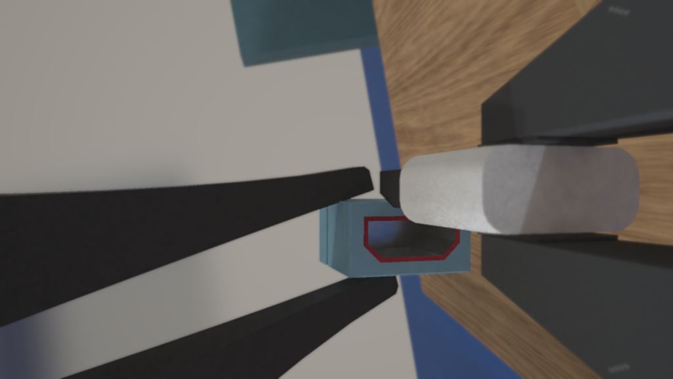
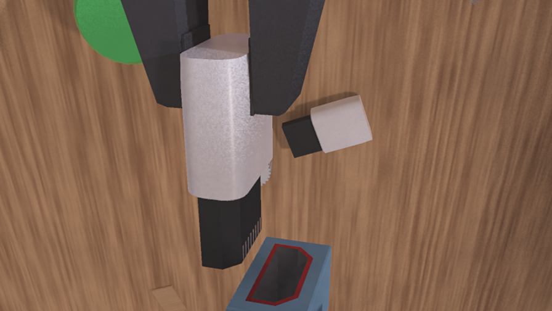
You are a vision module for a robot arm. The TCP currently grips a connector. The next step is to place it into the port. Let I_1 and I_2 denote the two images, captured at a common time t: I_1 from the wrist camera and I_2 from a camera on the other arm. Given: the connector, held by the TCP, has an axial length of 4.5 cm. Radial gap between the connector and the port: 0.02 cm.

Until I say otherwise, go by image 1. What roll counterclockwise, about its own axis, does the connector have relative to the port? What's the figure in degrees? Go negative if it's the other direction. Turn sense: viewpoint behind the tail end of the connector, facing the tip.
0
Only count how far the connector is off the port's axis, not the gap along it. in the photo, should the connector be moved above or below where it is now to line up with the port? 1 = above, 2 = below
2
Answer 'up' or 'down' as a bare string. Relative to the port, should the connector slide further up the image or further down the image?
down
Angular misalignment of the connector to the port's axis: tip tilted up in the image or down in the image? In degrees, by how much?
Down, 1°
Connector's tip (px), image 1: (424, 189)
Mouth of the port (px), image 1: (413, 238)
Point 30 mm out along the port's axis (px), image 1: (483, 255)
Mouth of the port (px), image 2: (283, 273)
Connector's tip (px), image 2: (235, 244)
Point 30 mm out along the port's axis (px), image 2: (285, 150)
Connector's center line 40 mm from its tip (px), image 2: (229, 72)
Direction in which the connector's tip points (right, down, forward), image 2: [0.01, 0.93, 0.38]
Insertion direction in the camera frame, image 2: [-0.01, 0.93, 0.37]
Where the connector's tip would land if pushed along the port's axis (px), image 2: (236, 265)
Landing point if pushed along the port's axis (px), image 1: (414, 189)
